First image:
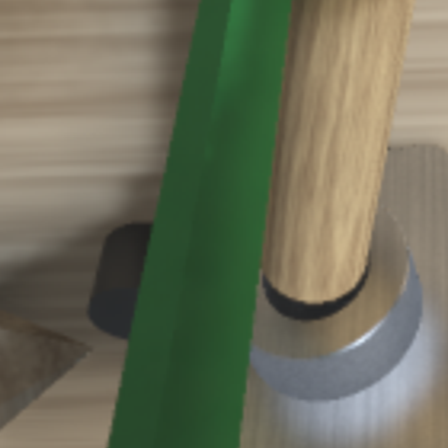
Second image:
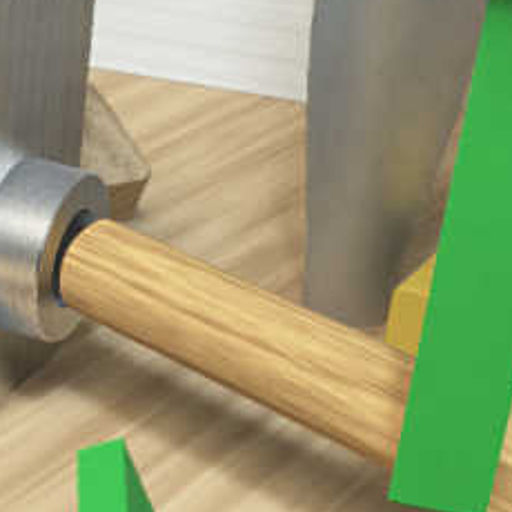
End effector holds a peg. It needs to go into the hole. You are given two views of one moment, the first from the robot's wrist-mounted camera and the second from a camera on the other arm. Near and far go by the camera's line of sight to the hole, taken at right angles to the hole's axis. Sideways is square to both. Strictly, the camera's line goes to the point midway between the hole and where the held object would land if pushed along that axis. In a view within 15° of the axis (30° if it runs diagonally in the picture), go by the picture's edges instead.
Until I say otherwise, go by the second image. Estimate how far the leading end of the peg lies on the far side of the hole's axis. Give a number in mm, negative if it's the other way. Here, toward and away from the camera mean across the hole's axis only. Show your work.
The second image: tip at [86, 262], hole at [74, 258]
The first image: tip at [312, 260], hole at [316, 269]
Let g be the gap along the axis, d the offset away from the second image's camera, and s the offset downward in the second image
s ≈ 0.1 mm
In the second image it looks 2.3 mm out along the axis: 0.93 g + 0.37 d = 2.3
In the first image it looks -0.1 mm across the axis (right is positive): -0.68 d + 0.74 s = -0.1
Solving: g = 2.4 mm, d = 0.3 mm
So: 0.3
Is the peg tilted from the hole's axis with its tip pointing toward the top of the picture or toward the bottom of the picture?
up
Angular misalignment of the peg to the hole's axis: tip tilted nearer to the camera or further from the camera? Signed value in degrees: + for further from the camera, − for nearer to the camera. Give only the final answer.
17
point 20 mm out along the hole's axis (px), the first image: [287, 197]
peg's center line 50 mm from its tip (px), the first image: [341, 54]
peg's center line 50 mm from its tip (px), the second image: [300, 364]
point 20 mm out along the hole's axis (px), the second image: [173, 285]
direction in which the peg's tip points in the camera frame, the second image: [-0.71, -0.41, 0.57]
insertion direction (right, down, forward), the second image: [-0.90, -0.28, 0.35]
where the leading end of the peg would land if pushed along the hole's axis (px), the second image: [75, 259]
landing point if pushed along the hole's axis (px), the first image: [315, 268]
